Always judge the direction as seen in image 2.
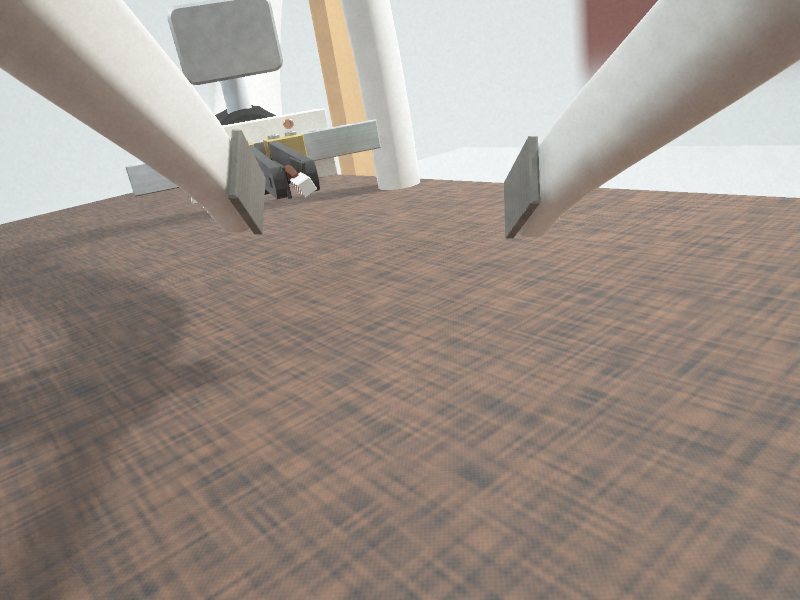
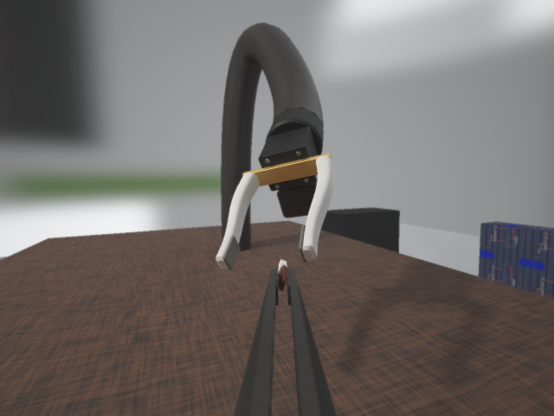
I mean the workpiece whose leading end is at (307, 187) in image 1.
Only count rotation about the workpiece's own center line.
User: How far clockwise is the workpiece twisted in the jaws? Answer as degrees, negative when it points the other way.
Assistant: +22
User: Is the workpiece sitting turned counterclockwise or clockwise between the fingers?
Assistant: clockwise
